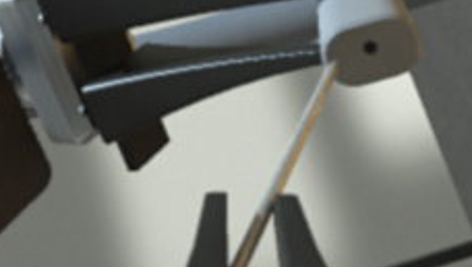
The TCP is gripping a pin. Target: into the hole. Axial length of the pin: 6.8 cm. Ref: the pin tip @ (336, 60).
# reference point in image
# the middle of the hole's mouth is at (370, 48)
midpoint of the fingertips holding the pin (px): (250, 206)
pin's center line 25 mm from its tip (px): (301, 135)
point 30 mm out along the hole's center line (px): (386, 111)
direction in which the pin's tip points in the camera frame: [0.40, -0.42, 0.81]
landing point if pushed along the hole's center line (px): (334, 43)

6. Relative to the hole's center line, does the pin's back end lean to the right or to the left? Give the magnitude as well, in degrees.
18° left

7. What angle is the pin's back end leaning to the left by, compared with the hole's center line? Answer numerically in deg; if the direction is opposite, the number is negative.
18

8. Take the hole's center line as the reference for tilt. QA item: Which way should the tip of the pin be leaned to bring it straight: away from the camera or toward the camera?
The tip should be leaned 7° away from the camera.

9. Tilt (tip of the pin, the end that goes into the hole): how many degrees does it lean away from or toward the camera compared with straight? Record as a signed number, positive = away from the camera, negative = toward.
-7°

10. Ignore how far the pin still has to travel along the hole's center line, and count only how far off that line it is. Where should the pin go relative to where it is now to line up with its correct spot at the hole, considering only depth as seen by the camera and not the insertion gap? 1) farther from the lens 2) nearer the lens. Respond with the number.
1
